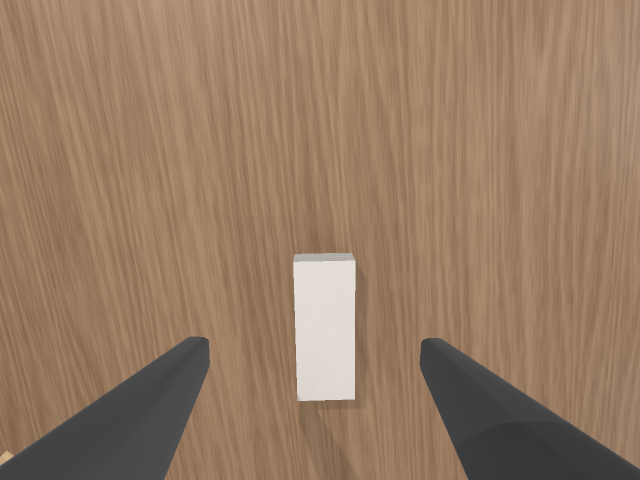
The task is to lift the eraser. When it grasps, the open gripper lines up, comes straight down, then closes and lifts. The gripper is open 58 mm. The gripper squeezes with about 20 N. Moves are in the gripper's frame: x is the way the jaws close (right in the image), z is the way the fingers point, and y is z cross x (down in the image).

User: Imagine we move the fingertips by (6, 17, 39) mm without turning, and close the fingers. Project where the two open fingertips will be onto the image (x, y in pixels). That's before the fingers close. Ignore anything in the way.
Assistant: (253, 344) and (403, 345)

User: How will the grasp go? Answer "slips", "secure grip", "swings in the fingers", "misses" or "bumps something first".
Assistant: misses

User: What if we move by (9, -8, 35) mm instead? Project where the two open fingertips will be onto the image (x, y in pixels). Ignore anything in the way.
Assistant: (258, 283) and (418, 285)

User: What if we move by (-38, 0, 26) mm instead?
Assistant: (117, 313) and (289, 314)
